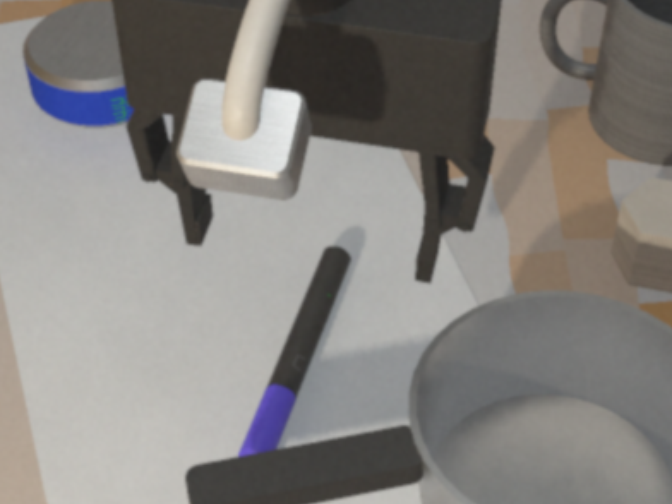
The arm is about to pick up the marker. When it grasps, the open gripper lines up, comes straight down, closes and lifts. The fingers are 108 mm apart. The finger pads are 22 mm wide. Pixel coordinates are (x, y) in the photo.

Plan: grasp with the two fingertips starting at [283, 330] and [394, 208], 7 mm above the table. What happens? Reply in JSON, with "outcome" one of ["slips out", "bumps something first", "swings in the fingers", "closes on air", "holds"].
{"outcome": "bumps something first"}
